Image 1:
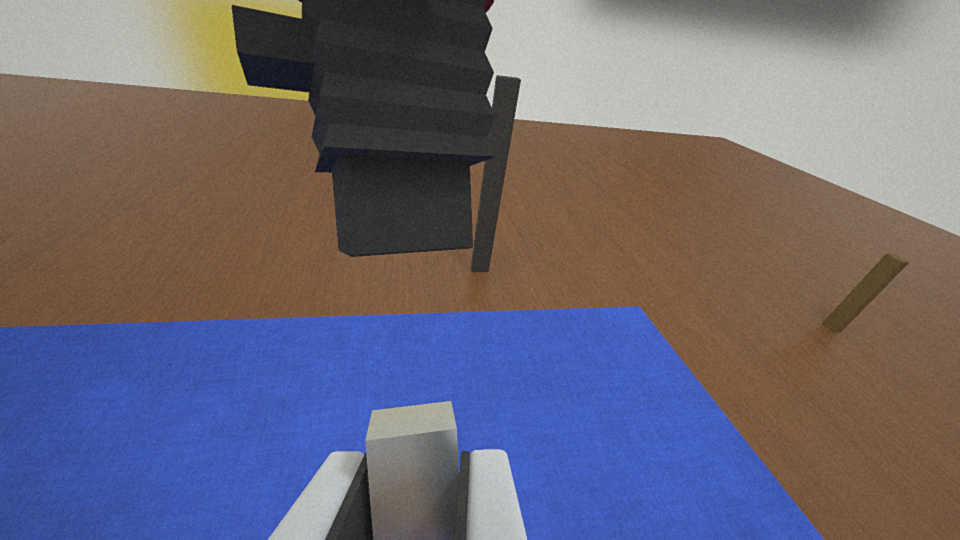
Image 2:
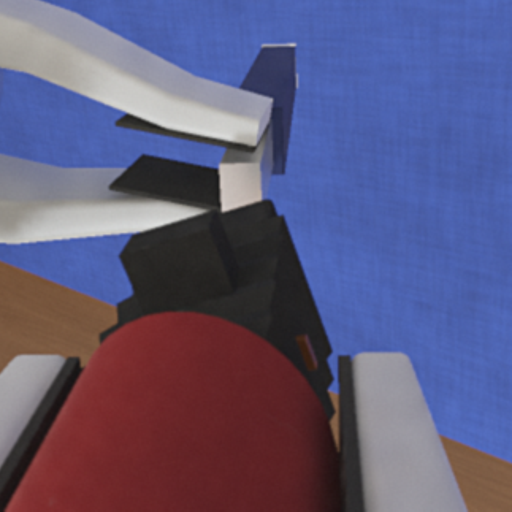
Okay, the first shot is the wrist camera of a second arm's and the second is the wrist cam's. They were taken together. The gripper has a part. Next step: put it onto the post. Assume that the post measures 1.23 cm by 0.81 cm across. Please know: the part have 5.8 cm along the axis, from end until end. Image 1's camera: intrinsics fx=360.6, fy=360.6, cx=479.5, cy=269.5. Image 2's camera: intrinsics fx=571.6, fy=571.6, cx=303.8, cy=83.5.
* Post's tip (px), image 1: (412, 419)
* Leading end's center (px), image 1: (404, 250)
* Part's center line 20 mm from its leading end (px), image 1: (395, 111)
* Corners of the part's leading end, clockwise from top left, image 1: (337, 251), (442, 245), (475, 248), (349, 257)
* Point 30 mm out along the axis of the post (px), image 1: (399, 214)
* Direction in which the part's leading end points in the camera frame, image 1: [0.04, 0.99, 0.13]
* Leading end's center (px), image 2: (249, 257)
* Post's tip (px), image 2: (241, 192)
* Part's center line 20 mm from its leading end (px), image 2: (232, 340)
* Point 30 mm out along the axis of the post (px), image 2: (216, 274)
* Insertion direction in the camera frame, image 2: [0.02, -0.22, 0.98]
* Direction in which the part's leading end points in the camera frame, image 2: [0.02, -0.22, 0.98]
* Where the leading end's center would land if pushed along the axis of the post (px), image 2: (263, 193)
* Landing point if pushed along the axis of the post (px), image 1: (413, 404)
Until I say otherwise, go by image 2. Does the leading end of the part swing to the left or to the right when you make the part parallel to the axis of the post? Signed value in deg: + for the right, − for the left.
0
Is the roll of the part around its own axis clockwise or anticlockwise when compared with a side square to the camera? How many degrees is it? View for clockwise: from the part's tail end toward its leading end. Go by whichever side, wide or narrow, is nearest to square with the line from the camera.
30° anticlockwise
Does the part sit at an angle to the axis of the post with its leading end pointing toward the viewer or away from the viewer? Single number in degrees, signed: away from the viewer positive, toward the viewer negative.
0
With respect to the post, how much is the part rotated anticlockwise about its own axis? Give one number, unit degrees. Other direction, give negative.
17
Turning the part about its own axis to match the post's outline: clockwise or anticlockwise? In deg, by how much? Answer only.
17° clockwise
